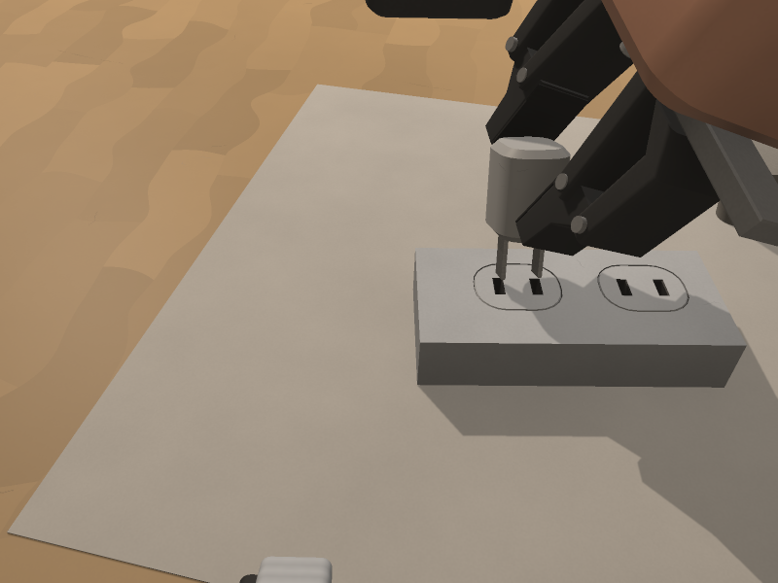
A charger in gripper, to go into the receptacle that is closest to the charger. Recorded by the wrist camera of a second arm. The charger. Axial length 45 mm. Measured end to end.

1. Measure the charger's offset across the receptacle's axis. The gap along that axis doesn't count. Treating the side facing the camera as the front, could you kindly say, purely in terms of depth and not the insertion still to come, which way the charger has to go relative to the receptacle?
Toward the front
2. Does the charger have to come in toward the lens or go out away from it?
in
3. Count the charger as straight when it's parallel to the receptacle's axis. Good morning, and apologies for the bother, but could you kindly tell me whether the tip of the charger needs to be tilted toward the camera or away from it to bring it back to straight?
Away
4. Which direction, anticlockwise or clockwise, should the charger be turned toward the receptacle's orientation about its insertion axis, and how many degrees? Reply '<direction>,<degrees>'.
clockwise,8.4
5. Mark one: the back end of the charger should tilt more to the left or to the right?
right
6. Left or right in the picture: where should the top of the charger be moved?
Right
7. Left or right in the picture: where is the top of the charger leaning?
Left
